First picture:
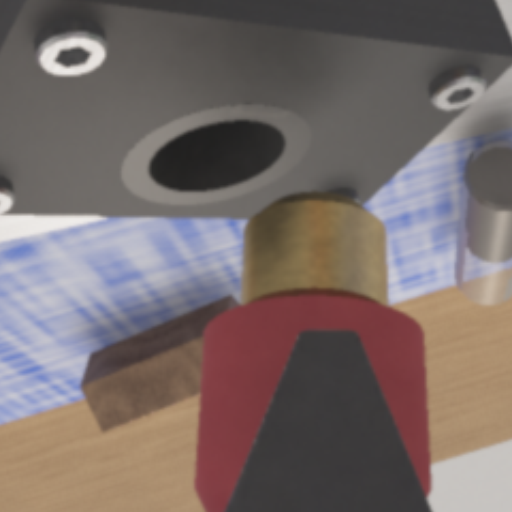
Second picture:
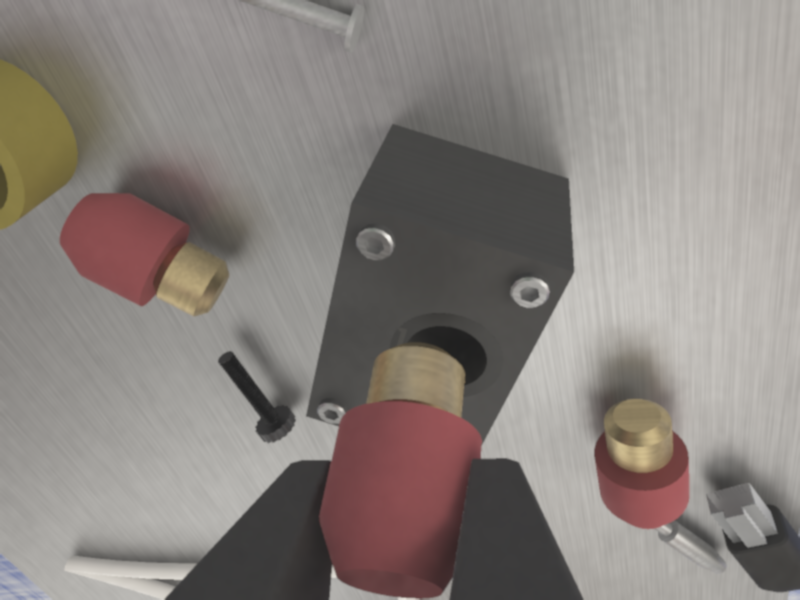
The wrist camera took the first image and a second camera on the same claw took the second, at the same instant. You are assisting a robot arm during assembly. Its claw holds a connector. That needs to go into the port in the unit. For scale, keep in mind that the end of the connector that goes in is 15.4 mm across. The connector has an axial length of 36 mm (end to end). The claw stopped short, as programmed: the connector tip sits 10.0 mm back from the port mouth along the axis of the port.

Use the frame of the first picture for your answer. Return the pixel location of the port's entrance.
(217, 157)
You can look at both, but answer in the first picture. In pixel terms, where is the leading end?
(315, 214)
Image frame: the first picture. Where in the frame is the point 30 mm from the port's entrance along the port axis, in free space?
(280, 417)
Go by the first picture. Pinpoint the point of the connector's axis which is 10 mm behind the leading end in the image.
(314, 301)
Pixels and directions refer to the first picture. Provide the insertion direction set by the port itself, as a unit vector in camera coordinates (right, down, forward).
[-0.26, -0.82, 0.50]
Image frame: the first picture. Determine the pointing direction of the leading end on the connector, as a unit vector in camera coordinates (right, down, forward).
[0.00, -0.83, 0.55]
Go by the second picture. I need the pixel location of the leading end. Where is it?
(420, 360)
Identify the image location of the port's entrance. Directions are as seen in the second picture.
(445, 357)
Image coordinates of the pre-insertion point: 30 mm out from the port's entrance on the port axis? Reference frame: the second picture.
(419, 491)
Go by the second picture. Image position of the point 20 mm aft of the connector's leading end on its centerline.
(404, 472)
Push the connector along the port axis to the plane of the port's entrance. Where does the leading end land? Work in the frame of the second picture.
(429, 322)
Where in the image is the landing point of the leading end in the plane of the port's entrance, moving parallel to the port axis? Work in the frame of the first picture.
(293, 136)
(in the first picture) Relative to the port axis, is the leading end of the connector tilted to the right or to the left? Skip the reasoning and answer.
Right
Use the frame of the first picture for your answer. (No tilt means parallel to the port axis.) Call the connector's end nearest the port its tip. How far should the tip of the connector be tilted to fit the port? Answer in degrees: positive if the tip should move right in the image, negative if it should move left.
-15°
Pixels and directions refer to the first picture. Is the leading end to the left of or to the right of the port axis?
Right
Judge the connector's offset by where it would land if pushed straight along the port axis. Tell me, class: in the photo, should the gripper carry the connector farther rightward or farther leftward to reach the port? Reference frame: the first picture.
It should carry it farther leftward.
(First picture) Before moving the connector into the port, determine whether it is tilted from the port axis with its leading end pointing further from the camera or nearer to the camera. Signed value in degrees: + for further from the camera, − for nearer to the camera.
+3
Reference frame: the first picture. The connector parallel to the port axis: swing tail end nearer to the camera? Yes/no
No
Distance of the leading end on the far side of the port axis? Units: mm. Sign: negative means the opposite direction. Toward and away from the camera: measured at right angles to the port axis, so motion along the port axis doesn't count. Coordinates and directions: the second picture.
-7.7
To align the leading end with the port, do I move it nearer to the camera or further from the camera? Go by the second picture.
Further
